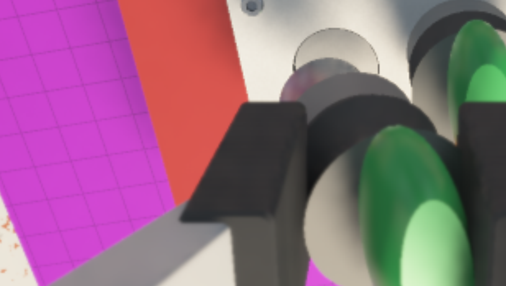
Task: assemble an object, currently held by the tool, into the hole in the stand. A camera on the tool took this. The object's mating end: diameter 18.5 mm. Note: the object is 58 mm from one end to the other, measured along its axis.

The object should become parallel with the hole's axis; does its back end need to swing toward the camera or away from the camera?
Away
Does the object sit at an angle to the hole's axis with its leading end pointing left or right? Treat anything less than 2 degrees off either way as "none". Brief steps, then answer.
Leading end at [322, 97]
50 mm back along its center line: [413, 243]
If it were straight, that would be at [283, 261]
The difference has a component of 124.8 px right
At about 7.96 px/mm, that's 124.8 / 7.96 = 15.7 mm
Its back end leans asin(15.7 / 50) = 18° that way, so its leading end points left
Final answer: Left
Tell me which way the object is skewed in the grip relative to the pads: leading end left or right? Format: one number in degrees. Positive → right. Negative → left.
-19
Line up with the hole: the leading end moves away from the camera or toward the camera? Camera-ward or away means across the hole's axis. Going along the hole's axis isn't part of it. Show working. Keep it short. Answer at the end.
Leading end at [322, 97], hole at [336, 69]
Gap along the axis ≈ 14.3 mm
Pushed straight in, it lands at [328, 71]
Its miss has a component of 3.9 px away from the camera
Scale that way ≈ 4.13 px/mm
Offset = 3.9 / 4.13 = 0.9 mm
Final answer: Toward
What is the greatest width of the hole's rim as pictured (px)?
84 px
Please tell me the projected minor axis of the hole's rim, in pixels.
78 px
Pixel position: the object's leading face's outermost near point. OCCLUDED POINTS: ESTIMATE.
[329, 59]
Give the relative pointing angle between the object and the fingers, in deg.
19 degrees
